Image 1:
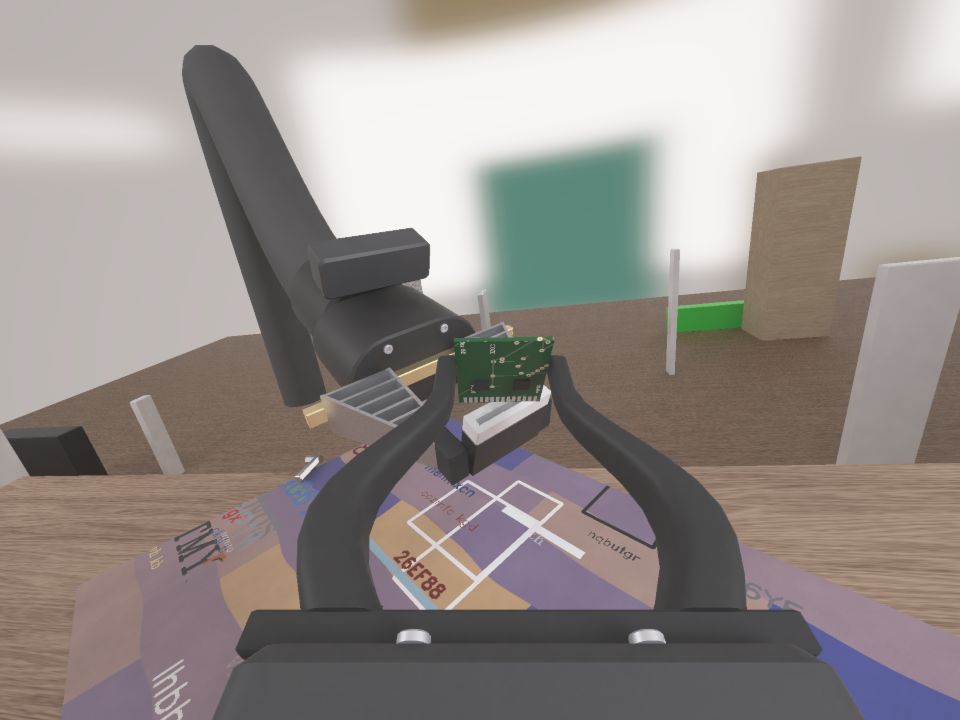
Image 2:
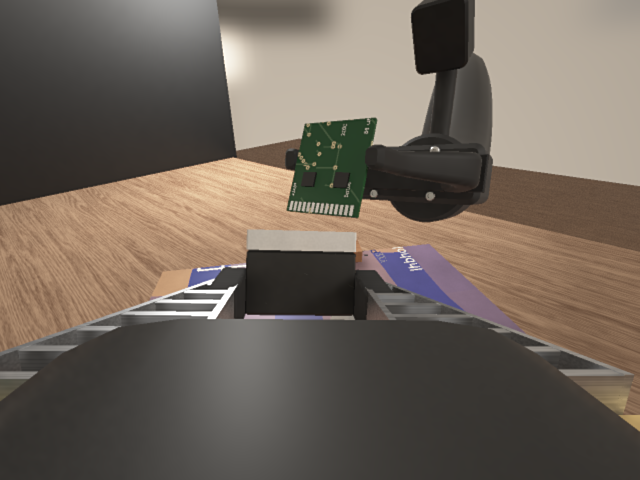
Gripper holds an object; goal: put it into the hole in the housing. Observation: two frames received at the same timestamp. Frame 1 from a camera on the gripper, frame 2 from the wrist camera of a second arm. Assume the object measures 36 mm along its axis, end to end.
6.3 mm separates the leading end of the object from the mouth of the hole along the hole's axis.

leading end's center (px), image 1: [499, 400]
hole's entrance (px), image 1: [509, 403]
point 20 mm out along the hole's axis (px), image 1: [516, 367]
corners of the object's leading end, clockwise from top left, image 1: [459, 399], [539, 398], [539, 401], [459, 403]
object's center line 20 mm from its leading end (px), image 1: [501, 369]
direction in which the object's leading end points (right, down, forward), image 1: [0.00, 0.60, 0.80]
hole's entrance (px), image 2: [302, 230]
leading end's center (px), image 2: [319, 214]
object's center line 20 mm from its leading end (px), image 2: [330, 162]
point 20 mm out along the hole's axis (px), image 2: [303, 176]
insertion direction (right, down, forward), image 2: [-0.03, 1.00, 0.02]
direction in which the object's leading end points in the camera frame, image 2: [-0.20, 0.98, -0.09]
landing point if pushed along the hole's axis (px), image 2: [319, 231]
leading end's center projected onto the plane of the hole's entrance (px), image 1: [497, 411]

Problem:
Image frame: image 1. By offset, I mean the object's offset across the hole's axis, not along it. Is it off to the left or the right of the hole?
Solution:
left

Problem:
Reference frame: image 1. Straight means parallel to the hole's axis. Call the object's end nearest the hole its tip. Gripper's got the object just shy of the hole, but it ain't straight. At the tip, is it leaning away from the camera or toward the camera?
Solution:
Away

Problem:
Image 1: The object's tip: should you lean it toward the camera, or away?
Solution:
toward

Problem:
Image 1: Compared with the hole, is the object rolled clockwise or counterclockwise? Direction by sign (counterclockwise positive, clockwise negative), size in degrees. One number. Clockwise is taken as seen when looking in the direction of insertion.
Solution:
-36

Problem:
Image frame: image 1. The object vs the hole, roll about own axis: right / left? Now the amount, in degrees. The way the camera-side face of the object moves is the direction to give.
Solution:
36 deg left

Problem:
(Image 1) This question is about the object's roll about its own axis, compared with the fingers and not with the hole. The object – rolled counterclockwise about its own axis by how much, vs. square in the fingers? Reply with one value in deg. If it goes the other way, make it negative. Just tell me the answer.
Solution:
1

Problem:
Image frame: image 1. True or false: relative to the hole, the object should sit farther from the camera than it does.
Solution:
True

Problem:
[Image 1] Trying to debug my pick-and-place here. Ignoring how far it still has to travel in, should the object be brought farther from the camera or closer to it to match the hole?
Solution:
Farther

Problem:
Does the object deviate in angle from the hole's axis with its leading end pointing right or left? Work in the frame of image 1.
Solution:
right

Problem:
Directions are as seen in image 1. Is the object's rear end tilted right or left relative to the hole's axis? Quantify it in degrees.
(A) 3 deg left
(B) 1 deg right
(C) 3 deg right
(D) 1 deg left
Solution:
A

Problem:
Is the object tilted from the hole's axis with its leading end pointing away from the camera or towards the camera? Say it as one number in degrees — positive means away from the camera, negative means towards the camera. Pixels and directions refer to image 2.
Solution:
-6
